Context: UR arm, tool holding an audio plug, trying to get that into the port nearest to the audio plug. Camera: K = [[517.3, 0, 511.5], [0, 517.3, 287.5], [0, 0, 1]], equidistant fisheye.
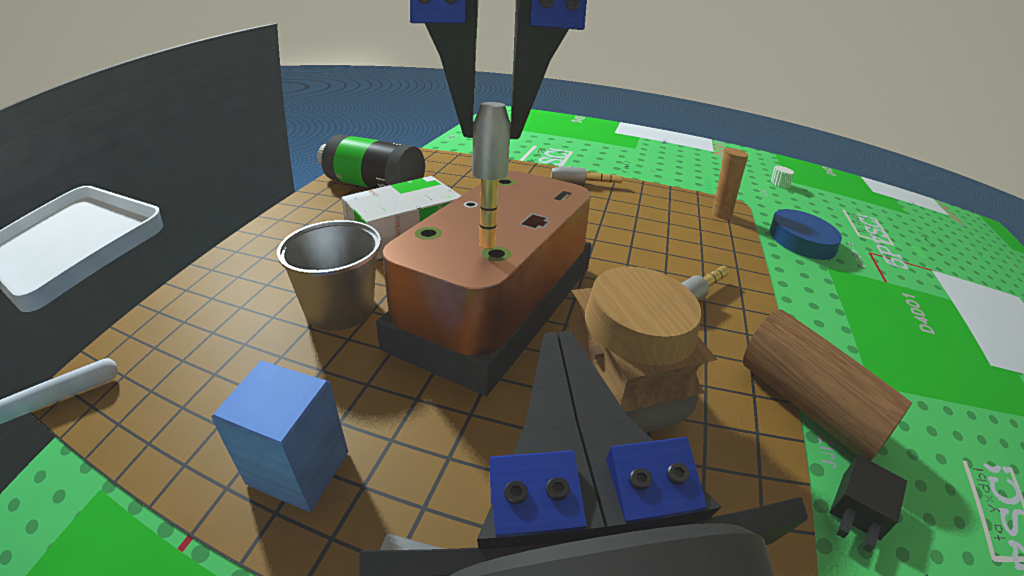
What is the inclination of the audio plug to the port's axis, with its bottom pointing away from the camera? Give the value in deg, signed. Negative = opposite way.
-2
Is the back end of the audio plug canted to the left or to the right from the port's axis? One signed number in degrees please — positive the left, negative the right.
-1
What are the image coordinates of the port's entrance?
(496, 253)
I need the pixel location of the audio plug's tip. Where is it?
(487, 247)
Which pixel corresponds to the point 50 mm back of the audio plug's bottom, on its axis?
(492, 120)
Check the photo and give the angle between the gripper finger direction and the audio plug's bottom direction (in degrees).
0°
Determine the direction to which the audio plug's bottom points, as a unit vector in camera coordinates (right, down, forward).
[-0.05, 0.85, 0.52]
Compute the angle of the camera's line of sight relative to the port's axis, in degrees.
60°
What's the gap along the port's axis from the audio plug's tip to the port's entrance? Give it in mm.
3 mm
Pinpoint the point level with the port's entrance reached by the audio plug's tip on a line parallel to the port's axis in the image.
(487, 253)
